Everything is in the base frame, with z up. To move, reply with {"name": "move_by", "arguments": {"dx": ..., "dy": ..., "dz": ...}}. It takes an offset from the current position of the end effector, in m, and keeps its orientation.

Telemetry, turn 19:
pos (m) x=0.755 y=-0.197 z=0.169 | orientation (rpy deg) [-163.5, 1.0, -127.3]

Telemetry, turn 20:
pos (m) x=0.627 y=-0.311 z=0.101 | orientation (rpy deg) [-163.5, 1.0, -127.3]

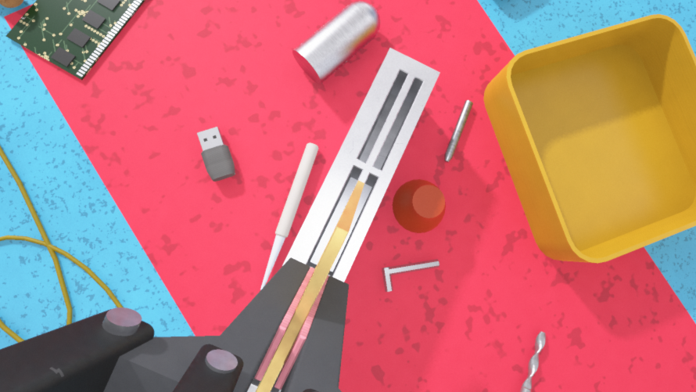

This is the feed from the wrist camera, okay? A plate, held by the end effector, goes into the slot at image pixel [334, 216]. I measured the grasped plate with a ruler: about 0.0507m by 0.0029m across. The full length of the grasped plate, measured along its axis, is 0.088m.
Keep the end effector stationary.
{"name": "move_by", "arguments": {"dx": 0.000, "dy": 0.000, "dz": 0.000}}

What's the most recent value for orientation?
[-163.5, 1.0, -127.3]
